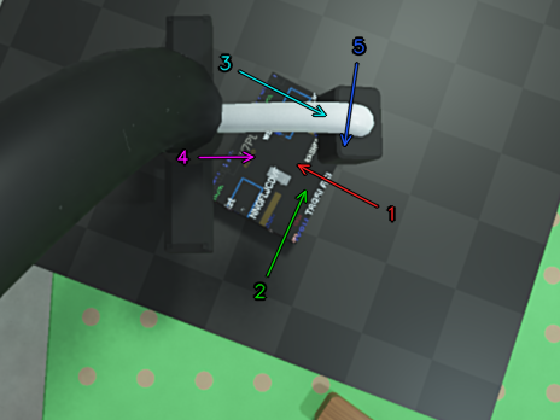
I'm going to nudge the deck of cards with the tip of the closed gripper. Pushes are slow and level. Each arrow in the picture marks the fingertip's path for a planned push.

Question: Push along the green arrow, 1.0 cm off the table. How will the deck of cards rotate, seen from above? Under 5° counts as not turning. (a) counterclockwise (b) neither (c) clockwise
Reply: a
